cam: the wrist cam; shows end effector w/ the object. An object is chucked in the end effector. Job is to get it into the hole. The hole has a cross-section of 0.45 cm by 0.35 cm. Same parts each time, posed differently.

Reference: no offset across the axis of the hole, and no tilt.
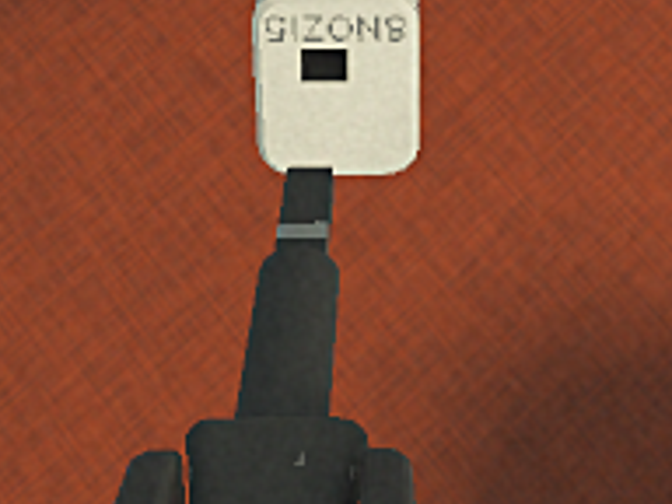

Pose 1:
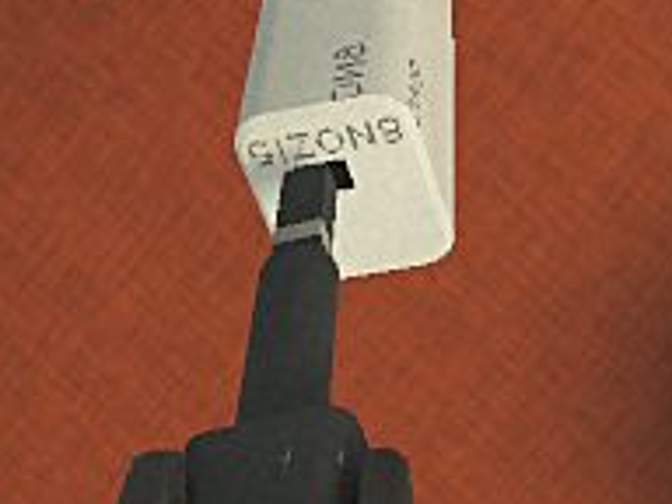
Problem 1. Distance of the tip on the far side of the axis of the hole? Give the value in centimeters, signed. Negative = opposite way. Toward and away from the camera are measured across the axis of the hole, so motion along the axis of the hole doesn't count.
-0.31

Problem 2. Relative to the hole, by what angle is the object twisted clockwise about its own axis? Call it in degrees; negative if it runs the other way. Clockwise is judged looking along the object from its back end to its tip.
-1

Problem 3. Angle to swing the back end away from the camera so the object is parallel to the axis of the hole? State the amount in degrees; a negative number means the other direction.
10

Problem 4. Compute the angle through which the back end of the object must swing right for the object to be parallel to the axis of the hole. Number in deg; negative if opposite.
0

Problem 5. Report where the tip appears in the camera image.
(310, 178)

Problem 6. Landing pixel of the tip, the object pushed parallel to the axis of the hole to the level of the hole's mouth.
(314, 150)

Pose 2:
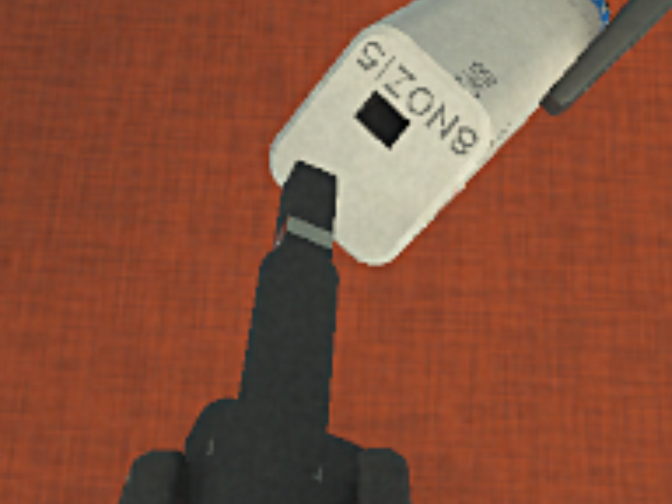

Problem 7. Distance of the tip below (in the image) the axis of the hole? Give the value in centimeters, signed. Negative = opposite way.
0.13

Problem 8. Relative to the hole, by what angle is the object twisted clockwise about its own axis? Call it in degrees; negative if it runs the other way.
-9

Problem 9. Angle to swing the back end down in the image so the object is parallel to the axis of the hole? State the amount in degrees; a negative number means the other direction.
-15

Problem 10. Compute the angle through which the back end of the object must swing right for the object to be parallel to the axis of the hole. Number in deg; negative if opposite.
-19

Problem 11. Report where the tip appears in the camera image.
(310, 178)

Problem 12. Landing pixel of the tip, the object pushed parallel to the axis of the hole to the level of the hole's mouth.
(371, 132)

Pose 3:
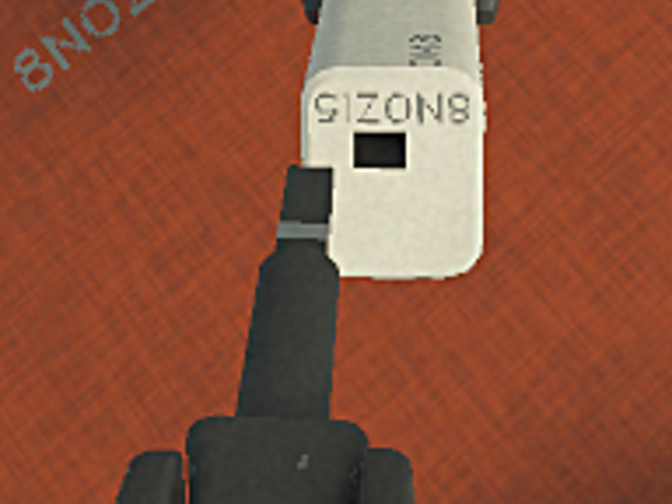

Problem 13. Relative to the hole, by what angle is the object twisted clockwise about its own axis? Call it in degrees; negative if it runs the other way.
3

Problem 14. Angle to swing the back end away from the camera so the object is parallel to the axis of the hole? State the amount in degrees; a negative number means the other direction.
-6

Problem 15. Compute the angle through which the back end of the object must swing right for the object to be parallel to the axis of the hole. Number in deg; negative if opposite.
-2

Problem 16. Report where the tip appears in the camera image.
(310, 178)

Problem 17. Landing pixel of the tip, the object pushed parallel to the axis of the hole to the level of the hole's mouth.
(316, 147)
